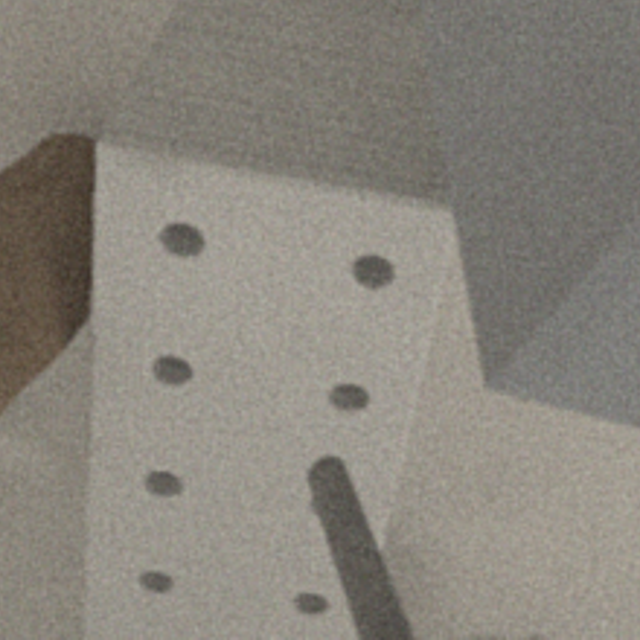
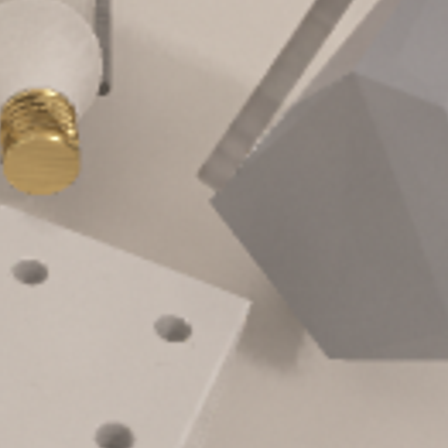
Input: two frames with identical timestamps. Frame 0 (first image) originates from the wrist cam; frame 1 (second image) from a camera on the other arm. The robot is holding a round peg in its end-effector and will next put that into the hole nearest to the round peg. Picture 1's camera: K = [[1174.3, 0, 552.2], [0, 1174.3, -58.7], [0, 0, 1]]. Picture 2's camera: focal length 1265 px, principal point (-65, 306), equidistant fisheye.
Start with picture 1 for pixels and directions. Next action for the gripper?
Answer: Swing the round peg's back end 15° to the left and 30° away from the viewer, pivoting on its tip. Then slide it straight in.
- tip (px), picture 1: (327, 475)
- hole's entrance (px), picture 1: (372, 272)
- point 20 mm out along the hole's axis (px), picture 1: (346, 398)
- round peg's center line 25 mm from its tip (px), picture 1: (375, 609)
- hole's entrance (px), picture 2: (173, 327)
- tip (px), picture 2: (208, 183)
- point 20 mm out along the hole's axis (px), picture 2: (198, 234)
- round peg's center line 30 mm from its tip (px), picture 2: (328, 8)
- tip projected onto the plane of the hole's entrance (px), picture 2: (170, 328)
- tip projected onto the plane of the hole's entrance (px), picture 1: (369, 273)
